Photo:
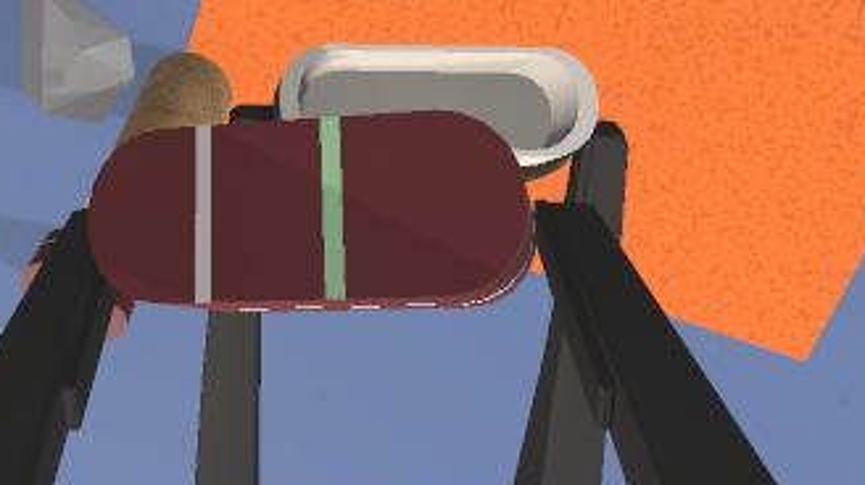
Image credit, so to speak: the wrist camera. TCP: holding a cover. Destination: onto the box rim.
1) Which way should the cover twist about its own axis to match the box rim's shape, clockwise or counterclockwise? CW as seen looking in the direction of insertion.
clockwise

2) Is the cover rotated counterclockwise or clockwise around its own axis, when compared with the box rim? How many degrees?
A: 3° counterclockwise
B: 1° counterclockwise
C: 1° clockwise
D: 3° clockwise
A

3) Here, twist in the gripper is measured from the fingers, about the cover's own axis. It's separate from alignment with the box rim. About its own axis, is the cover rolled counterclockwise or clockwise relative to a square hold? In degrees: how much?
0°

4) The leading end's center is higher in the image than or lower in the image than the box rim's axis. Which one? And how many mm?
20 mm lower

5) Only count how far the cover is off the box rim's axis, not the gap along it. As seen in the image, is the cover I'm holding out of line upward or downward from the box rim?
downward

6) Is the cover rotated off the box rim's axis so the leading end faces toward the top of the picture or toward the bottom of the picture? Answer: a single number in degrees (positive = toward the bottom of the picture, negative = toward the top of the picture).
+6

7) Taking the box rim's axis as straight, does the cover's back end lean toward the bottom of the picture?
no

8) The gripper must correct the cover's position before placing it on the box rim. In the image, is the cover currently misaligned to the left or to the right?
To the left

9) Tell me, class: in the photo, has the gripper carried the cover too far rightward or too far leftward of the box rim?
It has carried it too far leftward.

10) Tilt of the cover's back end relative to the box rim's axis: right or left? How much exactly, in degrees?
12° left
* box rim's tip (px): (437, 99)
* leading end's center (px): (347, 234)
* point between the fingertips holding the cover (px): (329, 219)
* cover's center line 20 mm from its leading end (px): (317, 218)
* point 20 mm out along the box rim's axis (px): (451, 81)
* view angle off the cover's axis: 12°

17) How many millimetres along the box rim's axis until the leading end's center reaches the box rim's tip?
Can't tell exactly when looking along the axis: probably 3 to 21 mm. A look from the side would settle it.
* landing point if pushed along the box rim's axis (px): (346, 234)
